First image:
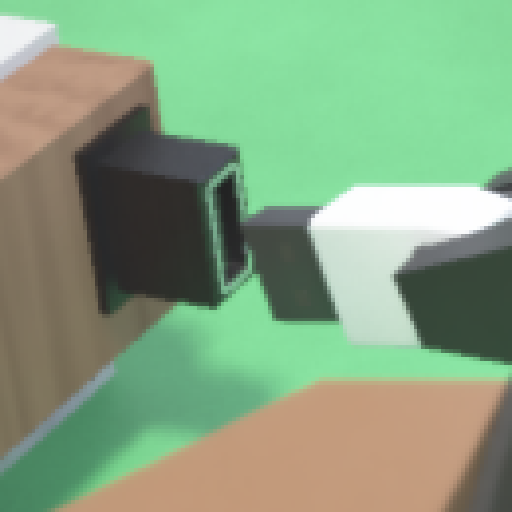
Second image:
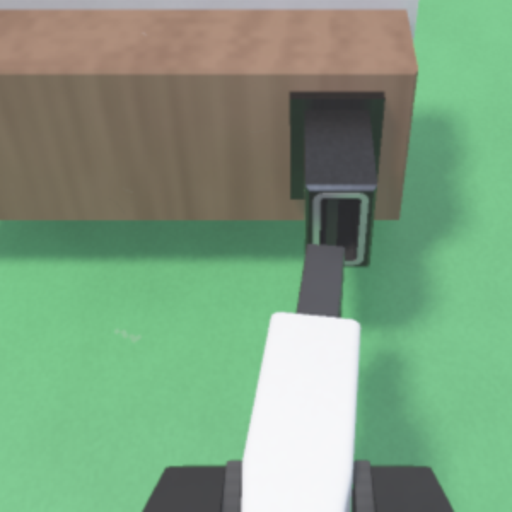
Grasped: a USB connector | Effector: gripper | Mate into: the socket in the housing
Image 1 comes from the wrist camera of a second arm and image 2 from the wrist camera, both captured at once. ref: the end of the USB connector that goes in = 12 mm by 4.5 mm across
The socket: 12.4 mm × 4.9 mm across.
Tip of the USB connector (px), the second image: (324, 283)
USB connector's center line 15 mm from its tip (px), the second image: (311, 391)
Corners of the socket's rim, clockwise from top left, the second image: (320, 197), (361, 197), (356, 260), (318, 260)
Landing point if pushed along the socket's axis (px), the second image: (323, 242)
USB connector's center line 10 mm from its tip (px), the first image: (337, 265)
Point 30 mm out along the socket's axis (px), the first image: (471, 271)
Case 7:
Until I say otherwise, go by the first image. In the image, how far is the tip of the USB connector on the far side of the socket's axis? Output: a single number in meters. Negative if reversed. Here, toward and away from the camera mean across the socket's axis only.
-0.0003
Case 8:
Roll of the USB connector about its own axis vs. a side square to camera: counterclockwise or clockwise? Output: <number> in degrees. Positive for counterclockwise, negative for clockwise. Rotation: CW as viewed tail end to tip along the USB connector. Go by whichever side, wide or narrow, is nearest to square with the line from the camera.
28
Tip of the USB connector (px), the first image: (268, 264)
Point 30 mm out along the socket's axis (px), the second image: (353, 501)
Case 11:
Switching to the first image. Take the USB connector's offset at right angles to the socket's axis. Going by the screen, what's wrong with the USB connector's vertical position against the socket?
It's low
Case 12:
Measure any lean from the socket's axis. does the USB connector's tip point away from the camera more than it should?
yes
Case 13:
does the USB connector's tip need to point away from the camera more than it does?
no
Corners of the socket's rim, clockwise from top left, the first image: (210, 188), (234, 167), (249, 267), (225, 288)
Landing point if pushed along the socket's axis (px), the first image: (223, 256)
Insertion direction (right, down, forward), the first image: [-0.93, -0.13, 0.34]
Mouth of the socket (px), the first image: (229, 228)
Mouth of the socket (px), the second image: (339, 230)
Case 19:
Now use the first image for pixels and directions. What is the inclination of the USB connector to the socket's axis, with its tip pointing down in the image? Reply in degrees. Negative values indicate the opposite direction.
7
